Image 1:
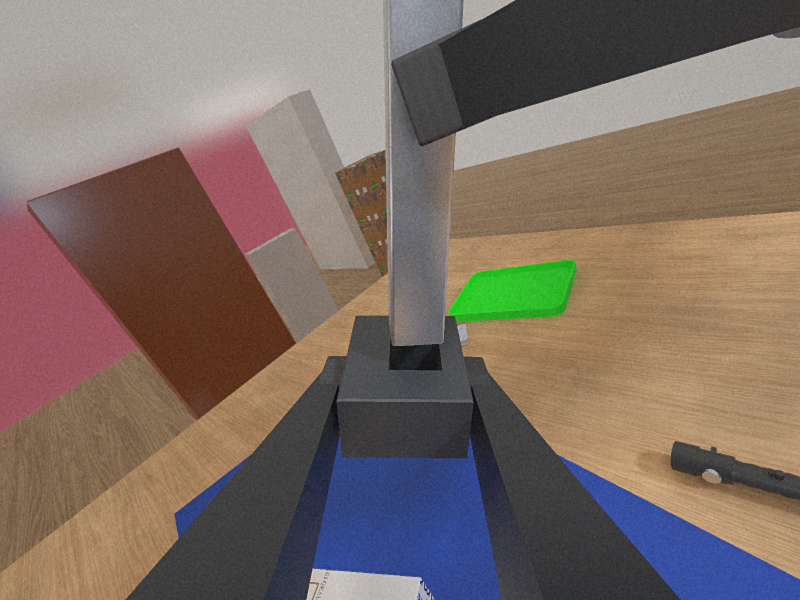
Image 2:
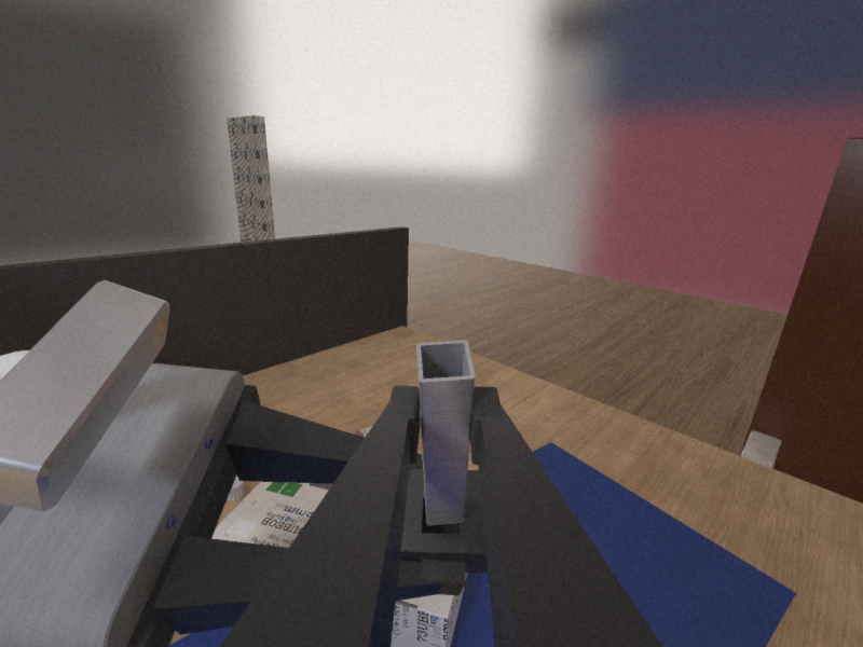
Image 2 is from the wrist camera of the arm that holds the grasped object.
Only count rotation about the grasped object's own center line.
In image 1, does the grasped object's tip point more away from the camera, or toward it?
away
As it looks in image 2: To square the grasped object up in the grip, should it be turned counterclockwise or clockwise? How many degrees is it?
clockwise, 6 degrees
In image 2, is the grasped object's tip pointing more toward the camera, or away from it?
away
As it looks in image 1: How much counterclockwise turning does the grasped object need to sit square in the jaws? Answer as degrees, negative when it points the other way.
-6
